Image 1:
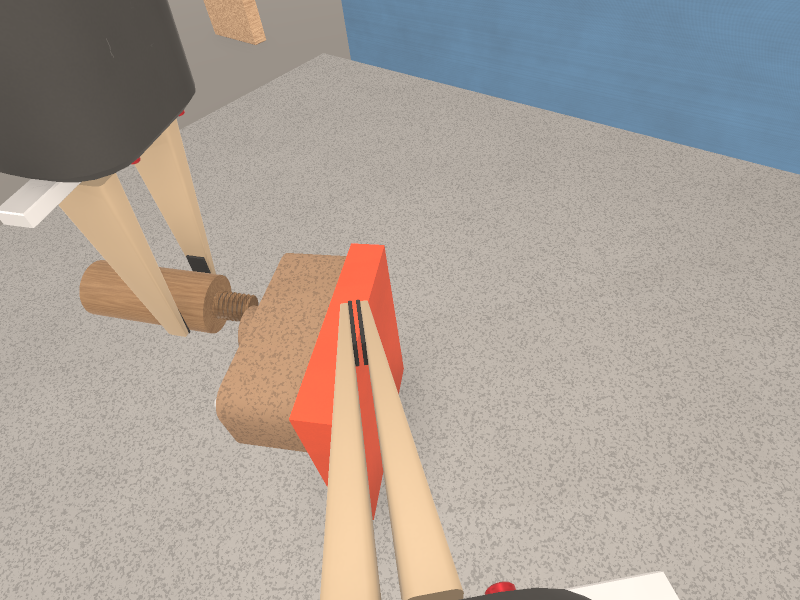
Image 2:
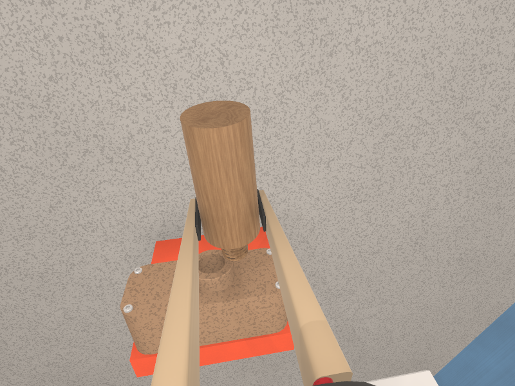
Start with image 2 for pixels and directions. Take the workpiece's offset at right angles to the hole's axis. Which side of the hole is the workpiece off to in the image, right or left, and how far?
Right, 15.4 mm

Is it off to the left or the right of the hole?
right

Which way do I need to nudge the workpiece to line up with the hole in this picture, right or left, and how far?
Left, 15.4 mm

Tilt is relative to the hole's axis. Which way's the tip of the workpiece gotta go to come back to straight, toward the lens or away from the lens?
Toward
